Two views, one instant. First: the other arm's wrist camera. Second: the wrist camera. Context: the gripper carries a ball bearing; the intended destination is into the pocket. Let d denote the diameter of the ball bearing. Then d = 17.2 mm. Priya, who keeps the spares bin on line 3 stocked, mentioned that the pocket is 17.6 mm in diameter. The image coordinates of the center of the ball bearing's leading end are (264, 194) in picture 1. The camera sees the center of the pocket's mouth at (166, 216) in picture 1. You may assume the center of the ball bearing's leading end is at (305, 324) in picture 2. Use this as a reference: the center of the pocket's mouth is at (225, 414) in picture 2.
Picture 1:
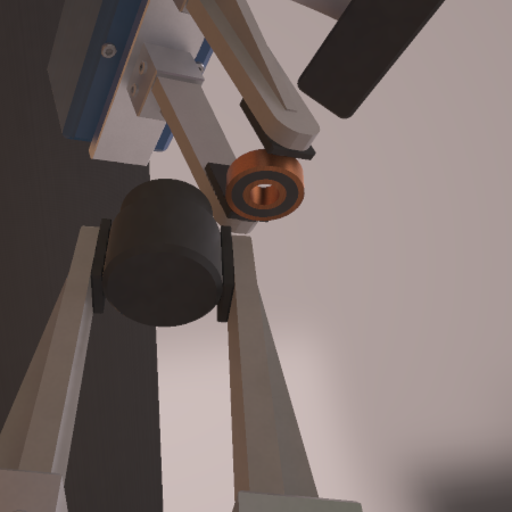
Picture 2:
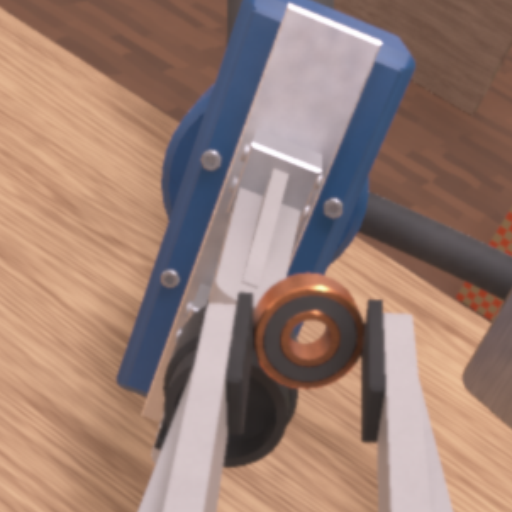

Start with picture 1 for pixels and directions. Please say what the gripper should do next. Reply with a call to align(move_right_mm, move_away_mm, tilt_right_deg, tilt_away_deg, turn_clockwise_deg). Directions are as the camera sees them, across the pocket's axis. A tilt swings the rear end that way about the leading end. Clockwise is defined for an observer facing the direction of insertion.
align(-22.2, 3.3, -4, 7, 0)
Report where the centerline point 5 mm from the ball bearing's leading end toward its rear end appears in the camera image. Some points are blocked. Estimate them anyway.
(264, 179)
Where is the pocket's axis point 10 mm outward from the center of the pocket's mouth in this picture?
(167, 190)
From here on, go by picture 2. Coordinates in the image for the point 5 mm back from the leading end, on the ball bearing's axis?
(309, 337)
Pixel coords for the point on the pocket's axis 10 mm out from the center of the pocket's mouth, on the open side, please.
(218, 445)
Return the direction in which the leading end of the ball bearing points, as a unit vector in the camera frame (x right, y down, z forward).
[-0.06, -0.45, 0.89]
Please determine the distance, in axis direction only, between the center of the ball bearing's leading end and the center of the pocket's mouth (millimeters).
2 mm
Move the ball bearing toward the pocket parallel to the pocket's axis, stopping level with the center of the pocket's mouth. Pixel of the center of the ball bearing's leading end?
(306, 319)
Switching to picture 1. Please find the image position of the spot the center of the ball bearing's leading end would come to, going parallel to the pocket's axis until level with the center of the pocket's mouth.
(265, 200)
